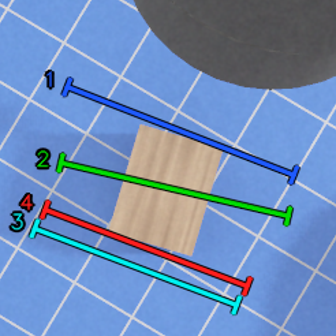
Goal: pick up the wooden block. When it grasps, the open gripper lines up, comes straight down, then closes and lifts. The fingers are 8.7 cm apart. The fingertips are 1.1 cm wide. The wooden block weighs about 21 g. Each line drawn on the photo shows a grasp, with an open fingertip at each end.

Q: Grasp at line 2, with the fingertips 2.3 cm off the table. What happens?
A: It's held firmly, and lifts cleanly.
